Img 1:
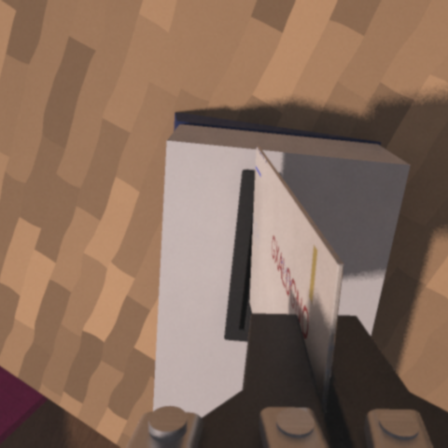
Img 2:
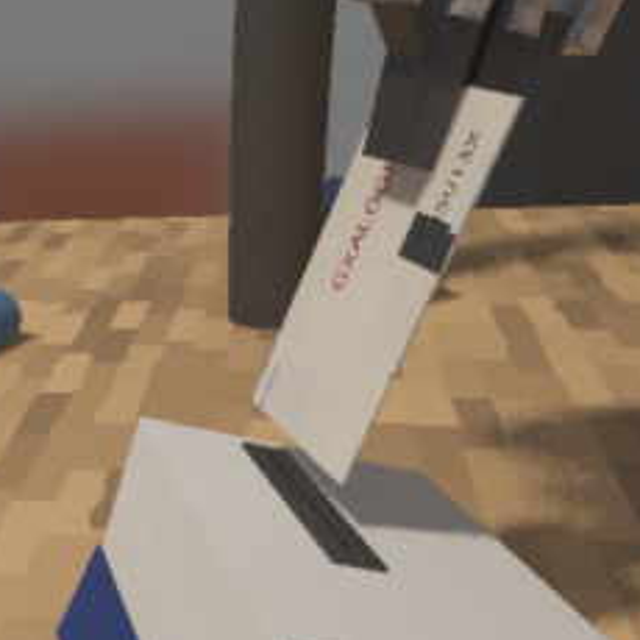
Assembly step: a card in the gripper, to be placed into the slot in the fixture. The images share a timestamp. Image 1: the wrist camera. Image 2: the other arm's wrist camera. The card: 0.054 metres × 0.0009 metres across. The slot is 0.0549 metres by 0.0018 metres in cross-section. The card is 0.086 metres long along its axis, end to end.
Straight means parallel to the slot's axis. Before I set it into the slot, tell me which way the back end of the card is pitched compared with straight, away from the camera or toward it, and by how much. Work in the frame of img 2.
Away from the camera by 2°
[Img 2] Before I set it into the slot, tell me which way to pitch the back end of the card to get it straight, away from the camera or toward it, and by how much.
Toward the camera by 2°
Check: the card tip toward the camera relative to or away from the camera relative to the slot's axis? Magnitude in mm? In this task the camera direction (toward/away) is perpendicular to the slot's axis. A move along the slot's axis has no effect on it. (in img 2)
14.0 mm away
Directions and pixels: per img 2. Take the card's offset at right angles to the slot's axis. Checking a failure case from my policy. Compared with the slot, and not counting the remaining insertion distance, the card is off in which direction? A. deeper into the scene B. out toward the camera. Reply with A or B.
A
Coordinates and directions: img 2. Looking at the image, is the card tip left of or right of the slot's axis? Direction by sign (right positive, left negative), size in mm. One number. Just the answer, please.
-7.5
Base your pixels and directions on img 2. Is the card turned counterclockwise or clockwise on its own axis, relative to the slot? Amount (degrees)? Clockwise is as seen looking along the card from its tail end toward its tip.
4° counterclockwise
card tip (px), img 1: [254, 228]
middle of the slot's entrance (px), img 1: [250, 262]
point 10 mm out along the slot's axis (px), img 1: [251, 275]
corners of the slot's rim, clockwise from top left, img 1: [256, 189], [262, 189], [244, 328], [239, 328]
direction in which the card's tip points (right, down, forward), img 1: [-0.09, -0.35, 0.93]
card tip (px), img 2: [293, 439]
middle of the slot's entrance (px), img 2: [307, 497]
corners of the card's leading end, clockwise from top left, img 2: [253, 401], [256, 402], [341, 484], [337, 483]
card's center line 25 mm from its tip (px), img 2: [336, 343]
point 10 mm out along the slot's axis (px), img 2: [322, 458]
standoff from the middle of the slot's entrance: 8.2 mm
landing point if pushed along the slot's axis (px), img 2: [282, 470]
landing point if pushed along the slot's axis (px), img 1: [253, 220]
